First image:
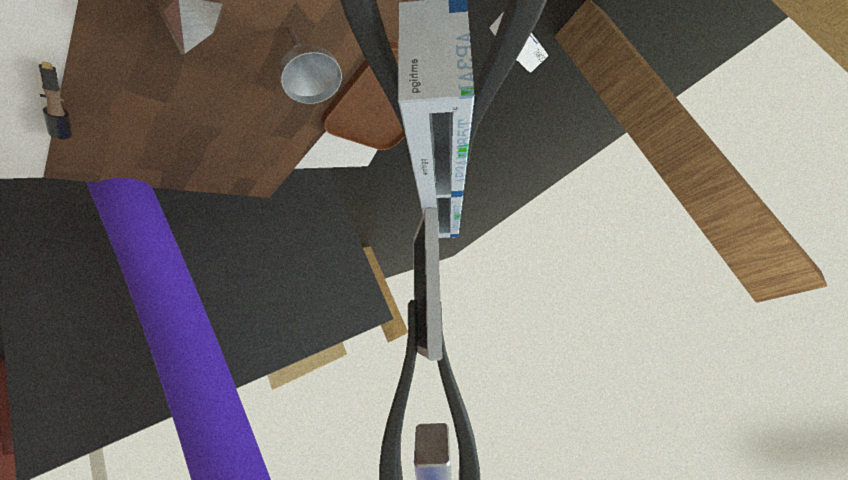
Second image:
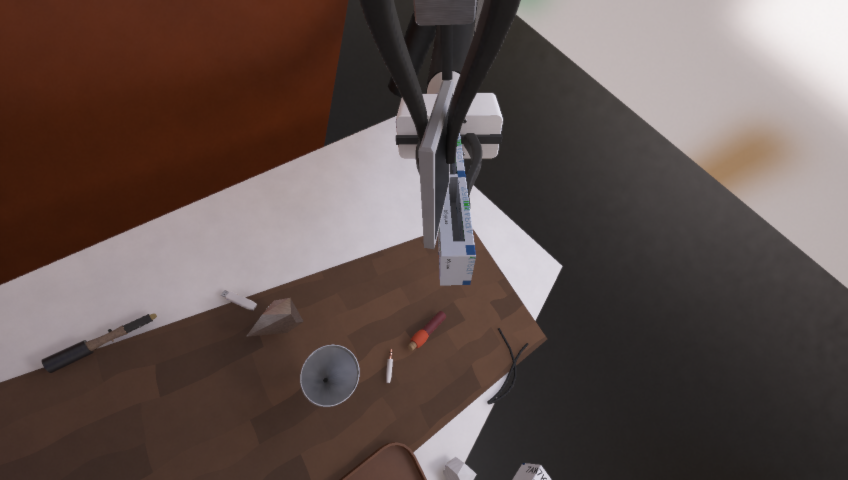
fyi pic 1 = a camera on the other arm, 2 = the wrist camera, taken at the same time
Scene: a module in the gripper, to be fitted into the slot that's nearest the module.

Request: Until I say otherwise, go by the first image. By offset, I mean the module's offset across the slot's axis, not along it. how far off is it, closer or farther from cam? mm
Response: farther, 7.9 mm
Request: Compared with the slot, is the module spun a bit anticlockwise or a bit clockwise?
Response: clockwise
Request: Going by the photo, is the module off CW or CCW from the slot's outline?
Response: It's off 13° CW.
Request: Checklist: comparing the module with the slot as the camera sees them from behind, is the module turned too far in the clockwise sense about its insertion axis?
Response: Yes
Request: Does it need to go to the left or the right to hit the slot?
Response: right
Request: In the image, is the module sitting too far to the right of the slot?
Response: No
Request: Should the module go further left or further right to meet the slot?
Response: right
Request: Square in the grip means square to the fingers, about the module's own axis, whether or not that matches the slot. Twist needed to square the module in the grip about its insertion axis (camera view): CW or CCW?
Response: CCW
